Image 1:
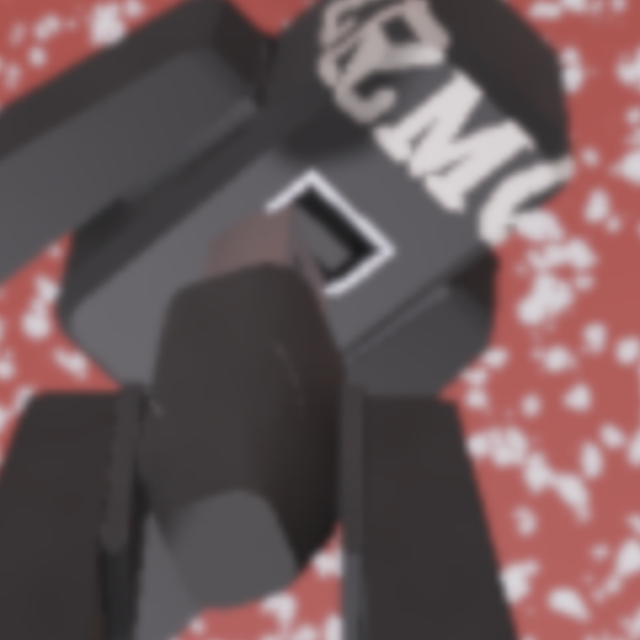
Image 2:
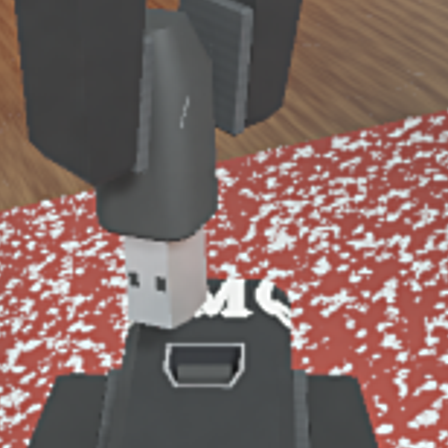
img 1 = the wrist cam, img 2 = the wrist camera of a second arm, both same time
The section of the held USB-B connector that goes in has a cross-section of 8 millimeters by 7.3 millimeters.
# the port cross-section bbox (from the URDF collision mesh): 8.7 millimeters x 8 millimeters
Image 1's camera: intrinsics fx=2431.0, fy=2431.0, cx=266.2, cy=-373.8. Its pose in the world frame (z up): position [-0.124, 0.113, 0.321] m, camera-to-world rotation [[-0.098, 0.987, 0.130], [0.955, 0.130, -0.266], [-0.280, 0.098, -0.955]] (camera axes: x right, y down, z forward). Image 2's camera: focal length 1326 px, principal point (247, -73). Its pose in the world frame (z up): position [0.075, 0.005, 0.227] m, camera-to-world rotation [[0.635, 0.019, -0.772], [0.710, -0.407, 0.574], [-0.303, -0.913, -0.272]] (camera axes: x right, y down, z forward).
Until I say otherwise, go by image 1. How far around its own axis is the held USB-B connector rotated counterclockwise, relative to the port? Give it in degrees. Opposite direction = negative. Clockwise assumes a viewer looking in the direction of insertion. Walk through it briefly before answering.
Across its leading end, its midline runs from (221, 272) to (309, 244)
Matched to the port, that would run from (231, 286) to (299, 230)
So it's rolled about 23° clockwise
Answer: -23
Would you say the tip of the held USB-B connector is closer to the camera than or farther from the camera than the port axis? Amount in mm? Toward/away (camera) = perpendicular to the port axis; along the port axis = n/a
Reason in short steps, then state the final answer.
Image 1: leading end at (265, 258), port at (313, 243)
Image 2: leading end at (164, 310), port at (204, 364)
Let g be the gap along the axis, d the offset away from image 1's camera, and s the offset to the right in image 1
s ≈ -3.6 mm
In image 1 it looks 1.5 mm out along the axis: 0.55 g + 0.84 d + 0.01 s = 1.5
In image 2 it looks 6.2 mm out along the axis: 0.82 g - 0.45 d + 0.35 s = 6.2
Solving: g = 7.4 mm, d = -3.0 mm
Answer: closer, 3.0 mm
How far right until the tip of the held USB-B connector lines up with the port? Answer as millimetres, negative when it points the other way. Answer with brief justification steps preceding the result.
Leading end at (265, 258), port at (313, 243)
Gap along the axis ≈ 7.4 mm
Pushed straight in, it lands at (272, 206)
Its miss has a component of 44.7 px left
Scale that way ≈ 12.44 px/mm
Offset = 44.7 / 12.44 = 3.6 mm
Answer: 3.6
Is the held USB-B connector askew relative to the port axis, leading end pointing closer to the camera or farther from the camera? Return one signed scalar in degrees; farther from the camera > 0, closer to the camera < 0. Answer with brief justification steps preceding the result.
Leading end at (265, 258)
30 mm back along its center line: (236, 492)
If it were straight, that would be at (233, 517)
The difference has a component of 24.1 px closer to the camera
At about 12.61 px/mm, that's 24.1 / 12.61 = 1.9 mm
Its rear end leans asin(1.9 / 30) = 4° that way, so its leading end points farther from the camera
Answer: 4
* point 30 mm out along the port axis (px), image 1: (290, 486)
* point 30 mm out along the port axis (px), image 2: (201, 136)
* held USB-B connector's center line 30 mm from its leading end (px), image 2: (149, 71)
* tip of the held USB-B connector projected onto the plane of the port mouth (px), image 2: (165, 365)
